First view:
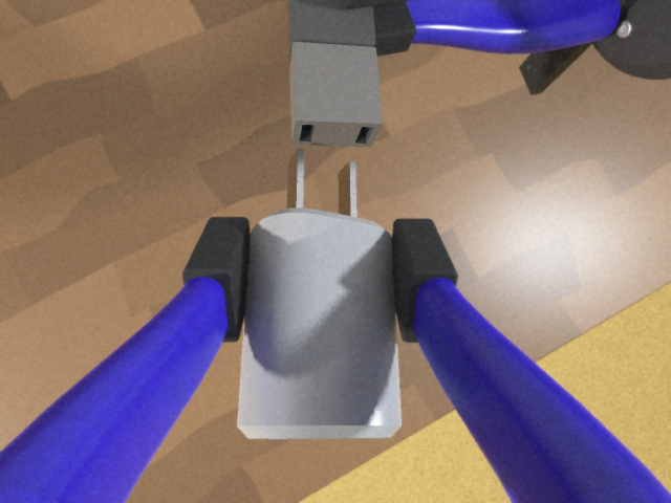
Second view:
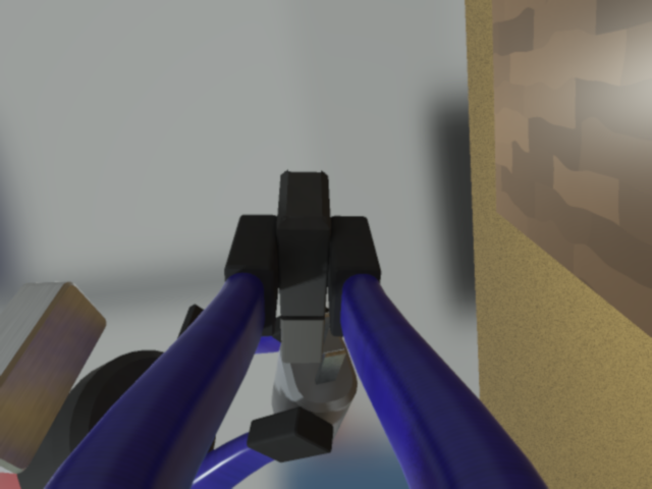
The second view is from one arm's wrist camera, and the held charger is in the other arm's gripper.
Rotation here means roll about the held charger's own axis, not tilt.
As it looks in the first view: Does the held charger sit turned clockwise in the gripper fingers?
yes
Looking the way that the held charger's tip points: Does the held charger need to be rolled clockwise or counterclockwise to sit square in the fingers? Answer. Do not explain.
counterclockwise
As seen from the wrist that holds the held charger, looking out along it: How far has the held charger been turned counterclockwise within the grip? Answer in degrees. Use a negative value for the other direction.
-23
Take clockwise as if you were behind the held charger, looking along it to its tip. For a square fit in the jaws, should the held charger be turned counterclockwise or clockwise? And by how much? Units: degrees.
counterclockwise, 23 degrees
